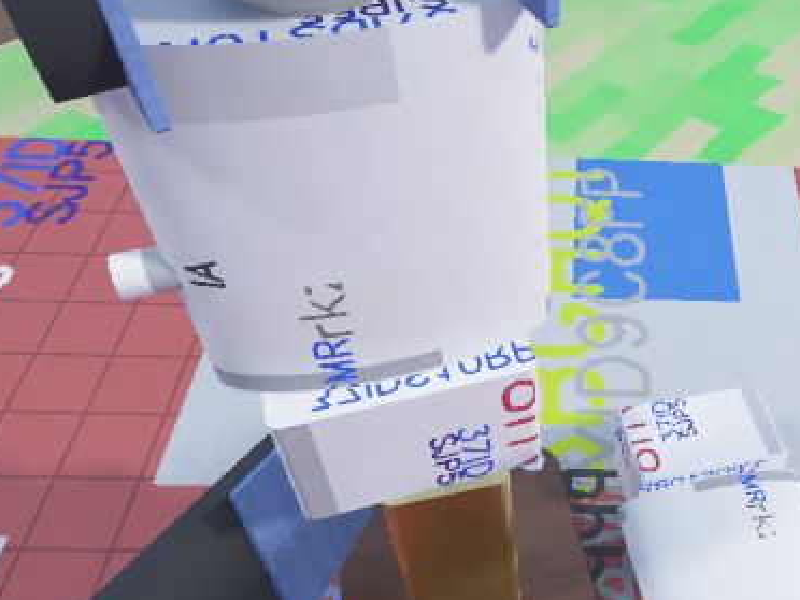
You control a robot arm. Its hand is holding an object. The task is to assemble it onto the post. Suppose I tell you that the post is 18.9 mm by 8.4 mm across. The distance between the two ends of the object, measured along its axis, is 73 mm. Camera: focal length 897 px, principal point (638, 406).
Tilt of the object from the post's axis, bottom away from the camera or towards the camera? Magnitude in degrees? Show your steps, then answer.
If it were straight, the object would be seen about 39° from end-on
It's seen about 40° from end-on
Its top leans 40 - 39 = 1° away from the camera, so its bottom points towards the camera
So: towards, 1°
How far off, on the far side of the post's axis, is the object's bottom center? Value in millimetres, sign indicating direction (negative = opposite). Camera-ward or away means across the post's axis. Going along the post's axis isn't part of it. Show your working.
Bottom at (413, 434), post at (443, 471)
Gap along the axis ≈ 15.4 mm
Pushed straight on, it lands at (427, 499)
Its miss has a component of 23.7 px towards the camera
Scale that way ≈ 5.6 px/mm
Offset = 23.7 / 5.6 = 4.2 mm
So: -4.2
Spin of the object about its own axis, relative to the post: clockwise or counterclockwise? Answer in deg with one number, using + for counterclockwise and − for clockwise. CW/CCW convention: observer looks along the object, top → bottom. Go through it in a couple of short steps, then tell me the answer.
Across its bottom, its midline runs from (295, 463) to (523, 406)
Matched to the post, that would run from (294, 456) to (524, 412)
So it's rolled about 4° counterclockwise
So: 4
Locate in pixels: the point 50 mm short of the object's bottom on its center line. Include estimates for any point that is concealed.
(335, 83)
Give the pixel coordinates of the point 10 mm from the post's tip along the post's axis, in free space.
(435, 430)
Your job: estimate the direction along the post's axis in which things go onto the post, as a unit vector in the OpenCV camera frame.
[-0.06, 0.63, 0.77]
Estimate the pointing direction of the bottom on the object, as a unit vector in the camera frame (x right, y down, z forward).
[-0.05, 0.65, 0.76]
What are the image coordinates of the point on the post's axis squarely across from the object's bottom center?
(430, 405)
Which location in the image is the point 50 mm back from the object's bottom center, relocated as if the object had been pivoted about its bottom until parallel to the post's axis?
(337, 88)
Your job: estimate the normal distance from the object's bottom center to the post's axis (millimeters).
5.2 mm
